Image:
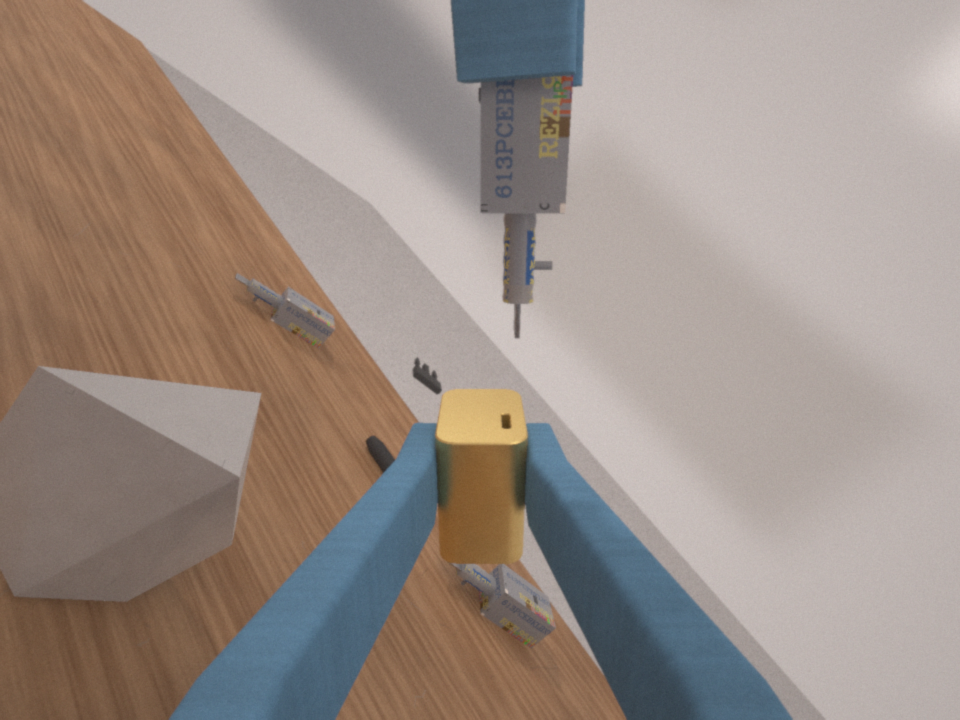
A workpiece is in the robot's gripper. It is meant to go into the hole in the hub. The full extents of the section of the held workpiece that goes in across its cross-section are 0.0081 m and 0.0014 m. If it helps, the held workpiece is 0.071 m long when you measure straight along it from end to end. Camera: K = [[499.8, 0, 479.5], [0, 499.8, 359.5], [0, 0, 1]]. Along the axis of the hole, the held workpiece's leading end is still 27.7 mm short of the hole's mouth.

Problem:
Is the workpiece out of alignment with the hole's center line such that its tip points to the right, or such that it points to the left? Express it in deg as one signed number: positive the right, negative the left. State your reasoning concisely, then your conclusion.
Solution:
Tip at [516, 333]
50 mm back along its center line: [522, 130]
If it were straight, that would be at [522, 130]
The difference has a component of 0.0 px to the left
At about 4.3 px/mm, that's 0.0 / 4.3 = 0.0 mm
Its back end leans asin(0.0 / 50) = 0° that way
=> 0
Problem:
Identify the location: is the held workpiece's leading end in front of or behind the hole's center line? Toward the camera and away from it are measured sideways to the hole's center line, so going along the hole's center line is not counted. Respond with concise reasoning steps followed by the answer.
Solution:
Tip at [516, 333], hole at [506, 420]
Gap along the axis ≈ 27.7 mm
Pushed straight in, it lands at [514, 424]
Its miss has a component of 3.9 px toward the viewer
Scale that way ≈ 1.64 px/mm
Offset = 3.9 / 1.64 = 2.4 mm
=> in front
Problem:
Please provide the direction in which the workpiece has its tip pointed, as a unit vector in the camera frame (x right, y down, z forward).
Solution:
[0.00, 0.93, 0.36]
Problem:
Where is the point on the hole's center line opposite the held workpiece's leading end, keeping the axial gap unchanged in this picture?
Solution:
[507, 331]
